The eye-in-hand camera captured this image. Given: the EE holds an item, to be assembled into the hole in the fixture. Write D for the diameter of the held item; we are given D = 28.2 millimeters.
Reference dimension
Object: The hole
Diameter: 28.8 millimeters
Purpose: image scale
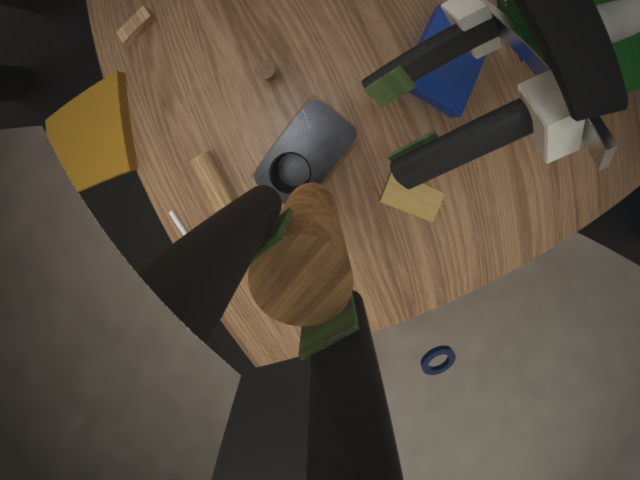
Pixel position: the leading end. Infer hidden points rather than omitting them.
[311, 206]
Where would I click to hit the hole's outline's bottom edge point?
[290, 192]
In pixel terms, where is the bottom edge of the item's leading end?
[311, 229]
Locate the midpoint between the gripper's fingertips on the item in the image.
[298, 262]
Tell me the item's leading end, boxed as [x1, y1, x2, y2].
[287, 182, 335, 229]
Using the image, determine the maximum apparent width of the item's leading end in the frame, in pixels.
48 px
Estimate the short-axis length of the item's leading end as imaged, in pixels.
46 px
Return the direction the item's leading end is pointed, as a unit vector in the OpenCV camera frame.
[0.00, -0.34, 0.94]
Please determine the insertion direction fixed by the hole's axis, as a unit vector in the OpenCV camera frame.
[0.00, -0.34, 0.94]
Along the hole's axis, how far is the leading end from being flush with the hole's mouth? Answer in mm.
Hard to tell when looking along the axis: about 30 to 51 mm. A look from the side would help.
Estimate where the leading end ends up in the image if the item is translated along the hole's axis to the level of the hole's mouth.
[313, 193]
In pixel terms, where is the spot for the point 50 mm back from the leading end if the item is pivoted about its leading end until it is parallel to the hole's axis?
[307, 233]
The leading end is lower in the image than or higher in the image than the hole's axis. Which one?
Lower
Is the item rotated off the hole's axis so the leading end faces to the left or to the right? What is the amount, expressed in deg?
0.0 deg
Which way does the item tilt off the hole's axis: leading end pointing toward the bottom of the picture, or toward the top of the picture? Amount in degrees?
Up, 0.1 deg
